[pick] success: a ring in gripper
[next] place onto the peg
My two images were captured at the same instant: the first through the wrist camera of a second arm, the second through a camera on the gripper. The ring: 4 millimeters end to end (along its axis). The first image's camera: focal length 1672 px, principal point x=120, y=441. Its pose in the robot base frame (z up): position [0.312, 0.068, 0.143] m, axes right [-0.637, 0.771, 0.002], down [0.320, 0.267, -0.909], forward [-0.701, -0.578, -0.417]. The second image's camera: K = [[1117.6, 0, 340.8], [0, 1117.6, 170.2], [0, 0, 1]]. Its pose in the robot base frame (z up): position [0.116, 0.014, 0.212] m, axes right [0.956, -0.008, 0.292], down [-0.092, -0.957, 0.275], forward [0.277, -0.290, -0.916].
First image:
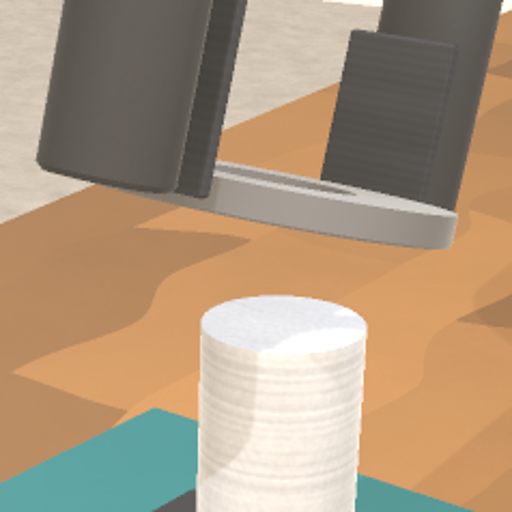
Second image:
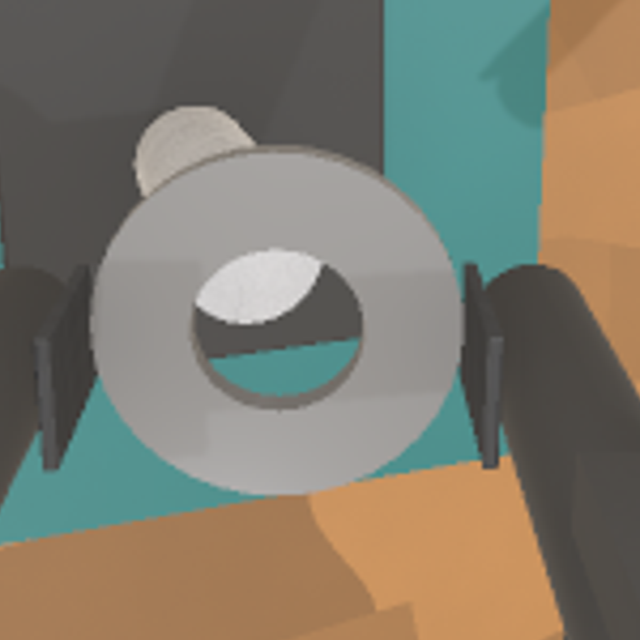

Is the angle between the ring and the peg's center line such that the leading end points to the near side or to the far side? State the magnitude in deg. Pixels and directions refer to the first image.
near side, 13°

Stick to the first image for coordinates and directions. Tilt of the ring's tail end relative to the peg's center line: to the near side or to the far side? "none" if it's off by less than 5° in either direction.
far side
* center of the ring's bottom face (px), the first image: x=262, y=210
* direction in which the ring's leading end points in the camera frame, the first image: [-0.18, 0.96, 0.21]
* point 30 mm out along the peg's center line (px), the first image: x=294, y=85
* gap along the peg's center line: 14.1 mm
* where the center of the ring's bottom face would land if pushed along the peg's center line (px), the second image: x=254, y=279
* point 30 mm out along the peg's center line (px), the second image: x=309, y=344
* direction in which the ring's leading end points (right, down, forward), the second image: [-0.02, -0.28, 0.96]
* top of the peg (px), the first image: x=283, y=323

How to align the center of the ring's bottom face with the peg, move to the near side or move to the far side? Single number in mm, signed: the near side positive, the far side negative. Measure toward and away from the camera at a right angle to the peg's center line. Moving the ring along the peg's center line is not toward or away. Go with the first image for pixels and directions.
1.9
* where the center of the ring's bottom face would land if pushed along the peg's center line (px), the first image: x=258, y=317
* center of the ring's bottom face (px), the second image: x=278, y=319

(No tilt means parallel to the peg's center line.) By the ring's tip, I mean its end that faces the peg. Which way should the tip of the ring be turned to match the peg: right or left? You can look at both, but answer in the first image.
Right

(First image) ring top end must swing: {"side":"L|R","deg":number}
{"side":"L","deg":9}
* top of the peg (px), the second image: x=252, y=254
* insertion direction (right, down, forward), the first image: [0.00, 0.91, 0.42]
